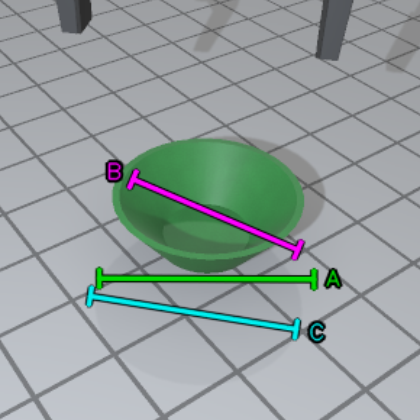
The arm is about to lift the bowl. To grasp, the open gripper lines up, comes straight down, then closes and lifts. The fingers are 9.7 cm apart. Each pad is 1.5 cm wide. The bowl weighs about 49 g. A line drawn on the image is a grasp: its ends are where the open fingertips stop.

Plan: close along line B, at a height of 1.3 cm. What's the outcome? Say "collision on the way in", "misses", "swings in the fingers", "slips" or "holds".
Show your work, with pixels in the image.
Open fingertips: (133, 179) and (297, 249)
Way in: clear.
The fingers overlap it by 1.7 cm from their tips.
Width at the pads: 9.0 cm
Once gripped, the pads press on it head-on.
Weight: about 49 g
Center of mass: (206, 218), 0.5 cm horizontally from the middle of where it's gripped
The pads can hold that.
Answer: holds
